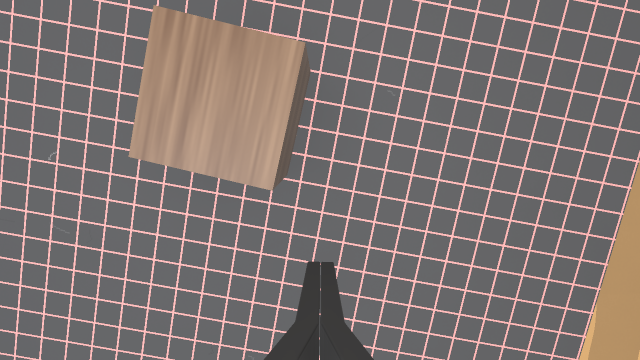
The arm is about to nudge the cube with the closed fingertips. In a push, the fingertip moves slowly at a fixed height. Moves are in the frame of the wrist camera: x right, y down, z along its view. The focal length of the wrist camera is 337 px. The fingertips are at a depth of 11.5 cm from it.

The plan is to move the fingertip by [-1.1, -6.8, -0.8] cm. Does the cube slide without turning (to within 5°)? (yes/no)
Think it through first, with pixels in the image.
The push goes from [320, 284] to [286, 78].
In the image, it goes mostly up.
The center of mass is at [234, 107].
The push's line passes right of the center of mass.
Pushing up, right of the center of mass, turns it counterclockwise.
Answer: no
